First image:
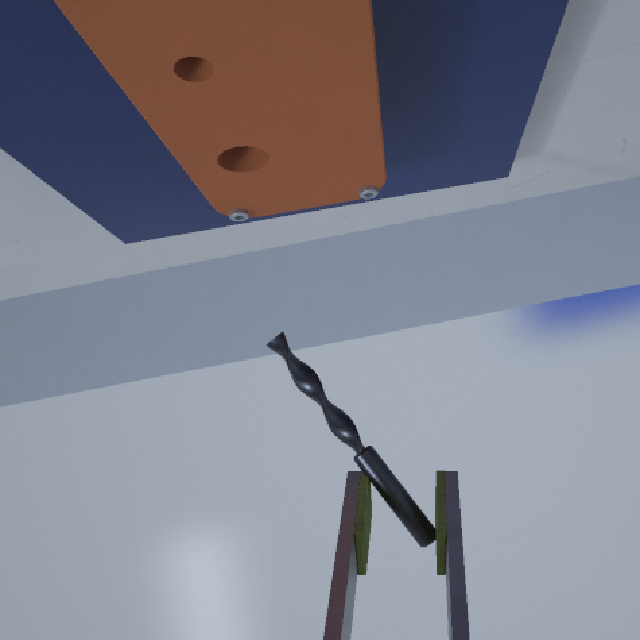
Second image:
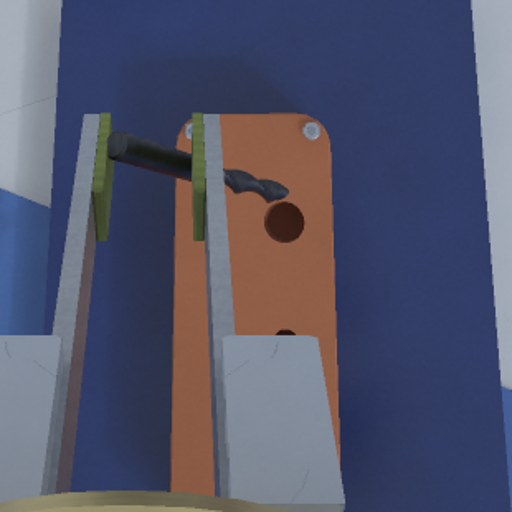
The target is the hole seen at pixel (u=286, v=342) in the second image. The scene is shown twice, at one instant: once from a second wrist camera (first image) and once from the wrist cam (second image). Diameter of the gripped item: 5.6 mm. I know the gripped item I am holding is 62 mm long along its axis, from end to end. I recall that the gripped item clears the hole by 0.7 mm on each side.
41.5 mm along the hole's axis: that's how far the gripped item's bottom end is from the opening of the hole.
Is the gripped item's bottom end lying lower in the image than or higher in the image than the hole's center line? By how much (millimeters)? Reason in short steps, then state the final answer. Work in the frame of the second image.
Leading end at (279, 194), hole at (286, 342)
Gap along the axis ≈ 41.5 mm
Pushed straight in, it lands at (287, 198)
Its miss has a component of 144.1 px toward the top of the picture
Scale that way ≈ 3.58 px/mm
Offset = 144.1 / 3.58 = 40.3 mm
Final answer: 40.3 mm higher
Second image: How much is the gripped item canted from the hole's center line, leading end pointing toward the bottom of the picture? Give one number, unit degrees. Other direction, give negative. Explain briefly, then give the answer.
Leading end at (279, 194)
50 mm back along its center line: (153, 156)
If it were straight, that would be at (264, 188)
The difference has a component of 34.3 px toward the top of the picture
At about 5.31 px/mm, that's 34.3 / 5.31 = 6.5 mm
Its tail end leans asin(6.5 / 50) = 7° that way, so its leading end points toward the bottom of the picture
Final answer: 7
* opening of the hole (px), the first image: (194, 69)
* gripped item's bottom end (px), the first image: (274, 338)
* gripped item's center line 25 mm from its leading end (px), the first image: (338, 421)
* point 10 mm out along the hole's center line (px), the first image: (202, 121)
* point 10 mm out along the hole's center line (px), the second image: (284, 348)
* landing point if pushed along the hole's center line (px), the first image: (247, 174)
